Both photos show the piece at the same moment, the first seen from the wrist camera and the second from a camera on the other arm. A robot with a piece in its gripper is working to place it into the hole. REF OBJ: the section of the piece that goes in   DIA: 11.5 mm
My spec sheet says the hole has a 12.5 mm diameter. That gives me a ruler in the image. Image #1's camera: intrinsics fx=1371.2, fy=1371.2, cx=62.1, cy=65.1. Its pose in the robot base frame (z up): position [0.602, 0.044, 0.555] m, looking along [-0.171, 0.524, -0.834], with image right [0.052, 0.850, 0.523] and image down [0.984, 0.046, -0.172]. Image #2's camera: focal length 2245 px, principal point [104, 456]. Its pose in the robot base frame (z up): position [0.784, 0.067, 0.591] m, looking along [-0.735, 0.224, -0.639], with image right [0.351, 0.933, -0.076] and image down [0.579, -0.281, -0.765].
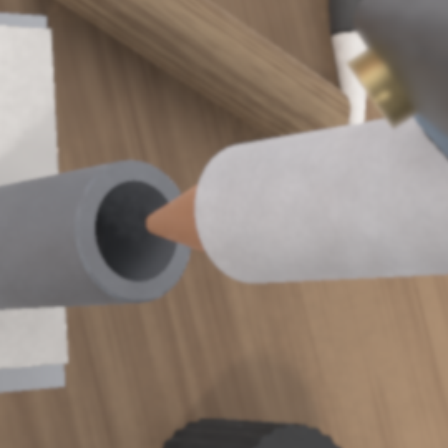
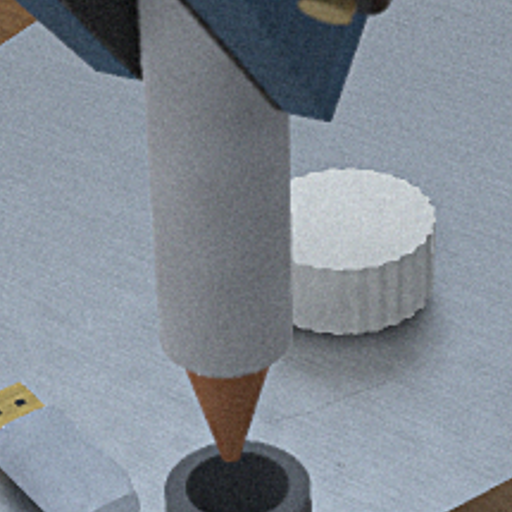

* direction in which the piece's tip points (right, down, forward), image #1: [-0.53, 0.16, 0.83]
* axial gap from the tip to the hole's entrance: 4.4 mm
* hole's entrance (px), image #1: [136, 230]
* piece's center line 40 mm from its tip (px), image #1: [396, 196]
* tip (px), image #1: [154, 223]
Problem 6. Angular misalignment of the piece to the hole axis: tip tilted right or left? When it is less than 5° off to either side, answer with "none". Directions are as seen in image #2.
none
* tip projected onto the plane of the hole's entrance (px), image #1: [133, 226]
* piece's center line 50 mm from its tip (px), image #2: [216, 90]
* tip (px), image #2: [230, 455]
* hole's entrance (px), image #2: [237, 485]
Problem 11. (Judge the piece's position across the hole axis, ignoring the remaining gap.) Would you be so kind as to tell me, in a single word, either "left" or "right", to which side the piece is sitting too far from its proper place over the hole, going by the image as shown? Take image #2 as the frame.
left
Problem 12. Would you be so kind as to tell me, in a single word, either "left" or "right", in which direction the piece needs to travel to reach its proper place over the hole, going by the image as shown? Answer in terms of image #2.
right
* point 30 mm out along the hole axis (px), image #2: [226, 280]
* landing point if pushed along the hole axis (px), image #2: [232, 483]
